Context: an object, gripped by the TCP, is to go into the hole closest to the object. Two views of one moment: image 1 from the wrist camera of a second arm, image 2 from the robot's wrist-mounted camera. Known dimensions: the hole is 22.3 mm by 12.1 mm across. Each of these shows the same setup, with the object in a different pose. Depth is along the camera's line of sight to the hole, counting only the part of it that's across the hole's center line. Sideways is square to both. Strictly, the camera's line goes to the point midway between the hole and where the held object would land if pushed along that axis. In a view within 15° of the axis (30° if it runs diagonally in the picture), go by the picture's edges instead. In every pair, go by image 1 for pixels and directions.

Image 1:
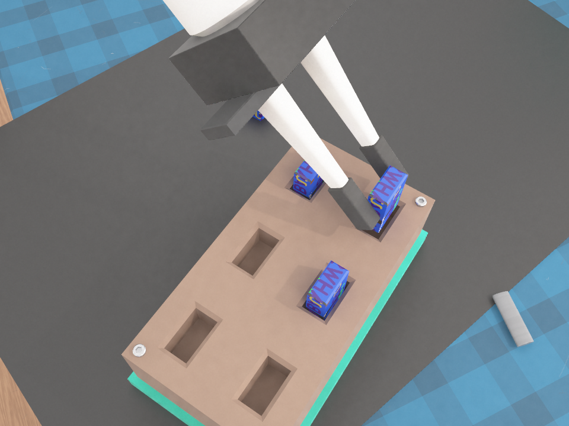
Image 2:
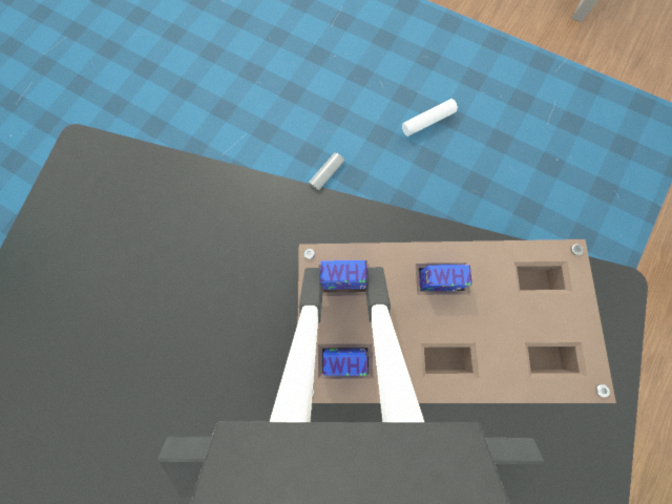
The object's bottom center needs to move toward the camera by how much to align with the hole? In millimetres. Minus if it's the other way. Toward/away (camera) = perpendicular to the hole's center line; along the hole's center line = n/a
0.0
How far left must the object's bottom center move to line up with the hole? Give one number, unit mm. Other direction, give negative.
0.0
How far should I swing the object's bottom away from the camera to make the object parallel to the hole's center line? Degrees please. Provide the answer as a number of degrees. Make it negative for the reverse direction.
0
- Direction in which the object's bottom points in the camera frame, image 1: [-0.03, 0.50, 0.87]

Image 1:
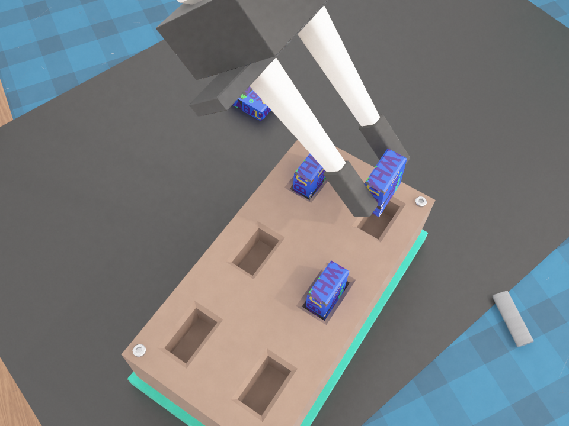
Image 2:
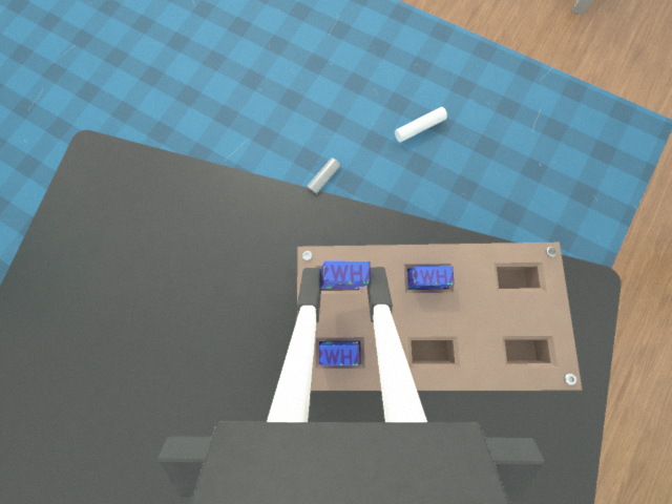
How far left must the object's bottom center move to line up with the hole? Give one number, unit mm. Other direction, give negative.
-2.0
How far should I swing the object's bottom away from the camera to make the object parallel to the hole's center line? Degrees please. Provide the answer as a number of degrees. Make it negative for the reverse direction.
-8
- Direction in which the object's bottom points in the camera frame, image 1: [0.05, 0.39, 0.92]

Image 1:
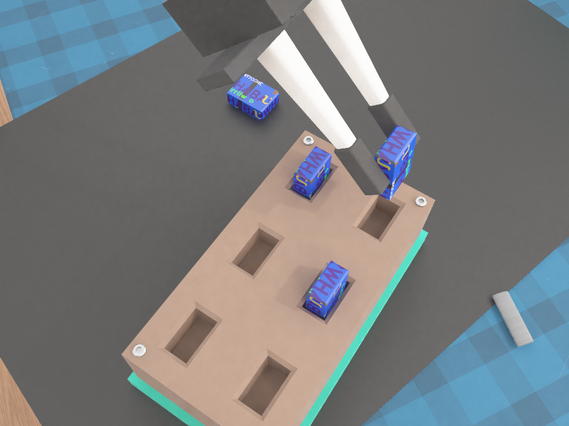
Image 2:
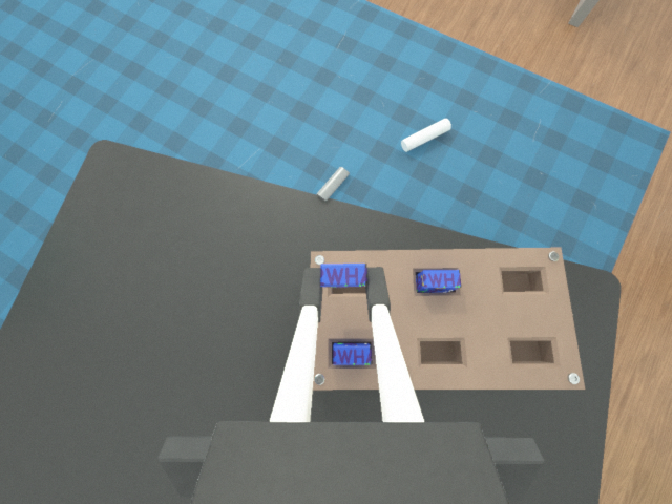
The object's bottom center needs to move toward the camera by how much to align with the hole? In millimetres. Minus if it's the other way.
3.4
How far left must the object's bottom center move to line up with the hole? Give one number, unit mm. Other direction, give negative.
0.4
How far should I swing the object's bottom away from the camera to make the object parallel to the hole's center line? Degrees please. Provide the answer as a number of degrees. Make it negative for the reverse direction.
2
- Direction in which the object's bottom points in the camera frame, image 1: [0.05, 0.55, 0.83]

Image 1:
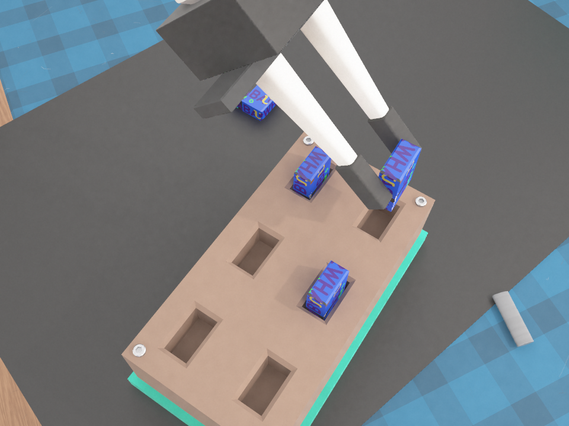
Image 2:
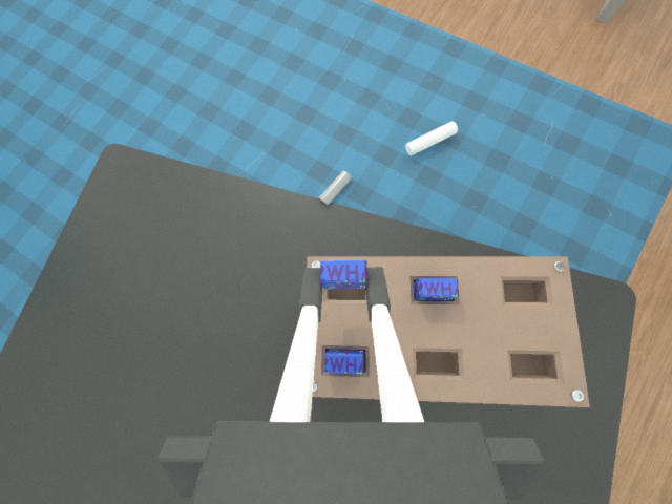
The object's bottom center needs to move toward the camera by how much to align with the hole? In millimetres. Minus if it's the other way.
-0.5
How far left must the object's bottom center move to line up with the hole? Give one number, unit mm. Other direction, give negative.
2.1
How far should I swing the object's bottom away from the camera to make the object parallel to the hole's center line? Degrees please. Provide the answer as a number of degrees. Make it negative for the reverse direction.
-3
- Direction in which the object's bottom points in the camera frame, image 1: [0.00, 0.47, 0.88]

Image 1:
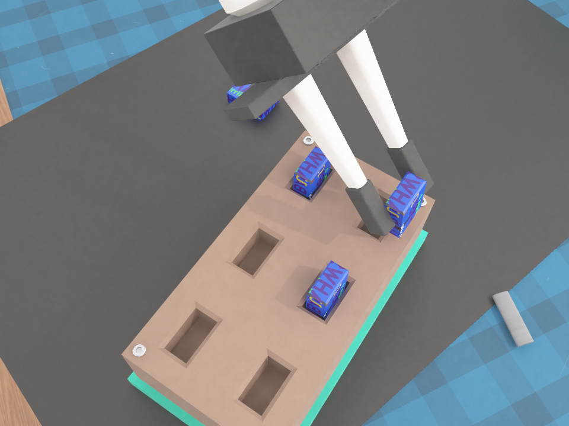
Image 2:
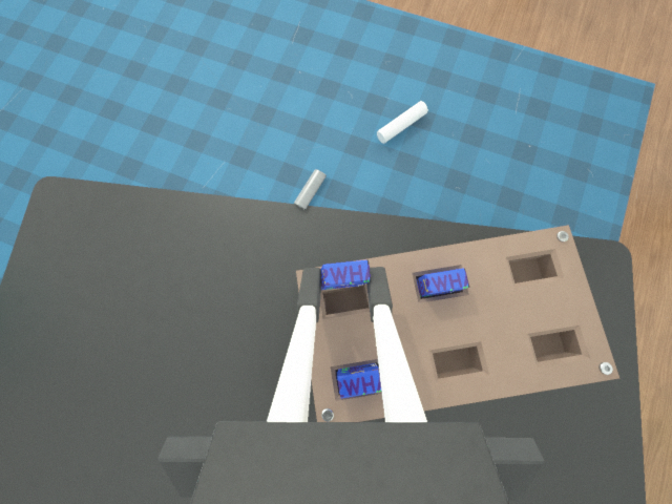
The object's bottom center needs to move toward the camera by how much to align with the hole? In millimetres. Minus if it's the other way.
-1.0
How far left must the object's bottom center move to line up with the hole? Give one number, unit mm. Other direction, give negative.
10.5
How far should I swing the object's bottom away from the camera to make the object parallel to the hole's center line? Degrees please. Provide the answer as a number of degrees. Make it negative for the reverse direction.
-7
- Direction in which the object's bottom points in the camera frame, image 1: [0.09, 0.43, 0.90]
